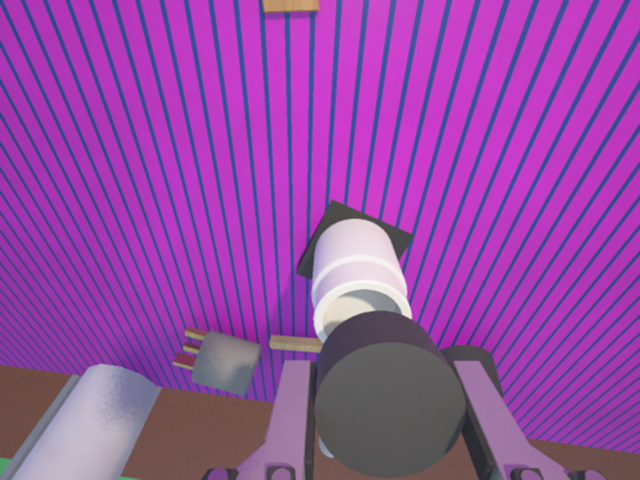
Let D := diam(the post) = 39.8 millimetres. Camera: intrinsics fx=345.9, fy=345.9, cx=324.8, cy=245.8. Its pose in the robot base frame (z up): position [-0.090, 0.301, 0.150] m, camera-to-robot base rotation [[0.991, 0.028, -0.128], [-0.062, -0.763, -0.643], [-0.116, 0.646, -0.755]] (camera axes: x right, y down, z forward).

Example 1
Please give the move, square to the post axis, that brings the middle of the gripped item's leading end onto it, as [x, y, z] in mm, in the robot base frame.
[-4.4, 7.2, -1.2]

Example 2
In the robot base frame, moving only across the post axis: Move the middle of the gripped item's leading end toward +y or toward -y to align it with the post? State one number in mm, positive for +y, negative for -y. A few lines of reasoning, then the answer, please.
Move to the right ≈ -3.3 mm, along [0.98, 0.11, -0.14]
Move further from the camera ≈ -7.8 mm, along [0.14, -0.97, 0.21]
y: -3.3 × 0.11 + -7.8 × -0.97 = 7.2 mm
Final answer: +7.2

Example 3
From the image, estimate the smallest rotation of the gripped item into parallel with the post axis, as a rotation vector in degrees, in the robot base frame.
[17, -1, -2]

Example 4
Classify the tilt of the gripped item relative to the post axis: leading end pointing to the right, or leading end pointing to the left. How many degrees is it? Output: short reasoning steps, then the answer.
Leading end at [377, 367]
20 mm back along its center line: [386, 400]
If it were straight, that would be at [385, 415]
The difference has a component of 2.8 px to the right
At about 3.17 px/mm, that's 2.8 / 3.17 = 0.9 mm
Its back end leans asin(0.9 / 20) = 3° that way, so its leading end points to the left
Final answer: 3 degrees left

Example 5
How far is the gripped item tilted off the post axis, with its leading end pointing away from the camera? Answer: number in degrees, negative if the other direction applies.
+17

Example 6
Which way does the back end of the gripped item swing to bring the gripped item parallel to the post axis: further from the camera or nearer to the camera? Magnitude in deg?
17 degrees further

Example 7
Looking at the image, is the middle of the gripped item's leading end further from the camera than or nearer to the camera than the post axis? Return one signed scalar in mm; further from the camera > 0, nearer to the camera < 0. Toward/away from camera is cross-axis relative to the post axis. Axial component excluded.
+7.8

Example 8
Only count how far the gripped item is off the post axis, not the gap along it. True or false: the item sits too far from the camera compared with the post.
True
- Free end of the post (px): [362, 322]
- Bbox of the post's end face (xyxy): [315, 283, 409, 357]
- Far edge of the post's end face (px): [367, 357]
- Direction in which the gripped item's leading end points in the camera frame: [0.02, -0.17, 0.98]
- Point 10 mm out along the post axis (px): [364, 339]
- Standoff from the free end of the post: 16.9 mm
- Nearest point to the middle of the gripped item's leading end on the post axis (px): [366, 353]
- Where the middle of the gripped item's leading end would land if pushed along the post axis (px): [372, 336]
